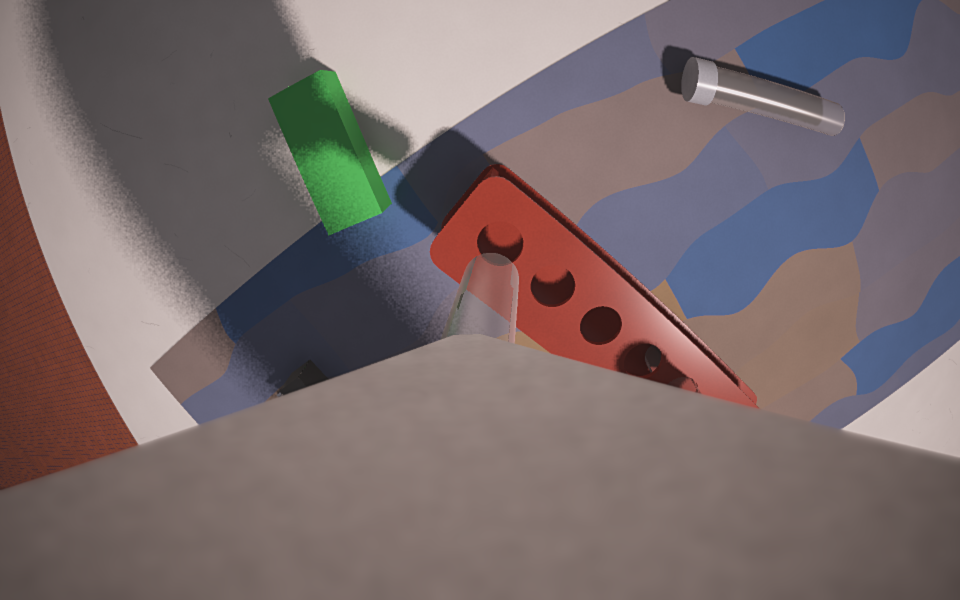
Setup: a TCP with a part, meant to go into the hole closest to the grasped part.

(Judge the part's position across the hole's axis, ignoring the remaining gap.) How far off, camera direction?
1 mm too close to the camera.
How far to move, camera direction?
1 mm away from the camera.
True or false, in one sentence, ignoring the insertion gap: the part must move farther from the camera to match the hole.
True, it must move farther from the camera.
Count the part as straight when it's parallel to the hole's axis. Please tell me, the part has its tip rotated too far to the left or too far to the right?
Too far to the right.
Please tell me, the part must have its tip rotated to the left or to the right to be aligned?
To the left.
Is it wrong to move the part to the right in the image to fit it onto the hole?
No
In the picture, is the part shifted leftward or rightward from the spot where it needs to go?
It's shifted leftward.
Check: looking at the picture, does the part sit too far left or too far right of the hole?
Too far left
